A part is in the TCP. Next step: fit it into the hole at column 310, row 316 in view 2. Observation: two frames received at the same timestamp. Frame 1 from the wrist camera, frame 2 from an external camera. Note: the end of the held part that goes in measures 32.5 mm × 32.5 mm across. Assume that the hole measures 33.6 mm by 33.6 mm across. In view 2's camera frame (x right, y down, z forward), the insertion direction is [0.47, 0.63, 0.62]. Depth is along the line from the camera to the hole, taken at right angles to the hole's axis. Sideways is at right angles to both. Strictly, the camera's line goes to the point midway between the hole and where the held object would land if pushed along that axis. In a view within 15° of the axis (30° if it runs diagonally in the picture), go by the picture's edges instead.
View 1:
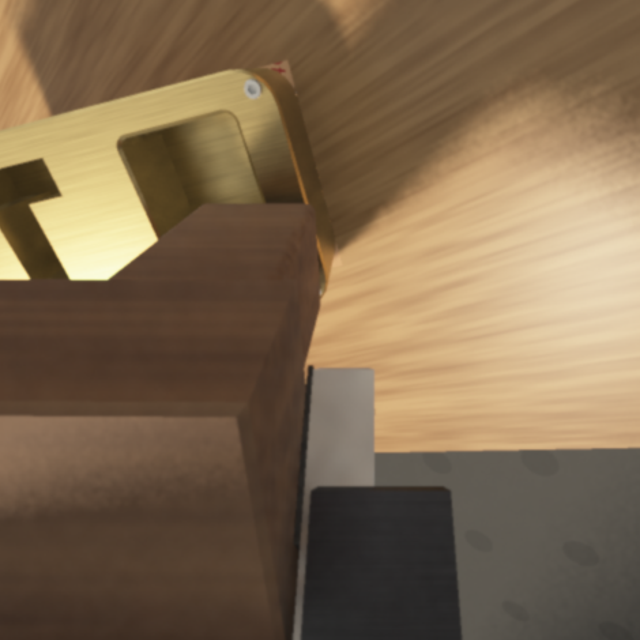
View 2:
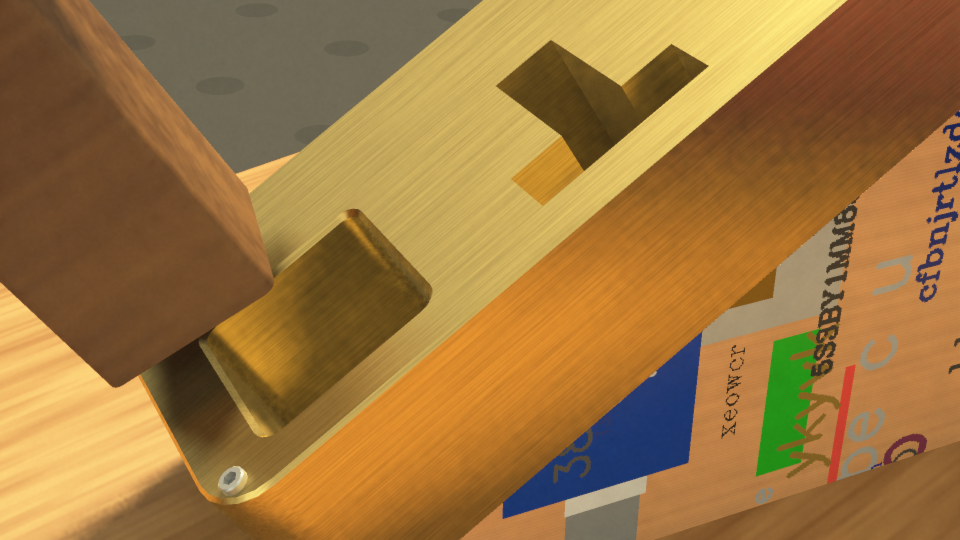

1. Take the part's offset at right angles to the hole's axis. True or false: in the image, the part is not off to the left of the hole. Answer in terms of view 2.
False
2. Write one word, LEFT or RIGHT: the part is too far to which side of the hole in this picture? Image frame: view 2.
LEFT
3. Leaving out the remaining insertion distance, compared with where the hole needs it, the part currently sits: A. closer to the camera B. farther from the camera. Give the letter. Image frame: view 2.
B
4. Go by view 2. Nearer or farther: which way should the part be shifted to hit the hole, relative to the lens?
Nearer
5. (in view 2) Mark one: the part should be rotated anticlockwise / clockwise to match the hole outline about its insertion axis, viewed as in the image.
anticlockwise
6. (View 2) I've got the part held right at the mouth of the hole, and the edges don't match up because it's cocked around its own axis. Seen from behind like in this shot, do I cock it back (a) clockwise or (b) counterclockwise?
b
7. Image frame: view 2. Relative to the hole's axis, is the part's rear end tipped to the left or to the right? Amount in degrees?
0°
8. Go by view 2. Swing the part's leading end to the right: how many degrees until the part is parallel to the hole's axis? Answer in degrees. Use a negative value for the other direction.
0
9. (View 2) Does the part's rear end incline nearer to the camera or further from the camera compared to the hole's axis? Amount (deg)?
Nearer, 1°
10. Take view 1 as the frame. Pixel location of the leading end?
(263, 260)
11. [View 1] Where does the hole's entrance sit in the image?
(197, 188)
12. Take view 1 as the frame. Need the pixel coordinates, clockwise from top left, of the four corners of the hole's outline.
(116, 140), (231, 111), (271, 232), (167, 256)
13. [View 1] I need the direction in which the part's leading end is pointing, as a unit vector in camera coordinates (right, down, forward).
[0.01, -0.51, 0.86]
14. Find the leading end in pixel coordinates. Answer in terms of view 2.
(181, 282)
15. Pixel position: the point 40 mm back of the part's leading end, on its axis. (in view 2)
(28, 121)
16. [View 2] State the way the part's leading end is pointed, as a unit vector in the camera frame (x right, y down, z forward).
[0.46, 0.63, 0.63]
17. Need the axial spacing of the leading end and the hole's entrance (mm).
6.8 mm
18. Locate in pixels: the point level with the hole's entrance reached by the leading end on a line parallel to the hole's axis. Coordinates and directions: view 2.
(204, 306)
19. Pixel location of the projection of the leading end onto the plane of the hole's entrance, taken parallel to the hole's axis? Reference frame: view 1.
(267, 252)
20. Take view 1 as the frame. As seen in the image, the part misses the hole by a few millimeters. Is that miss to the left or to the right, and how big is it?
To the right, 18.0 mm
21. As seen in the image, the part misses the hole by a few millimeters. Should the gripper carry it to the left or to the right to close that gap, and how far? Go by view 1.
To the left, 18.0 mm
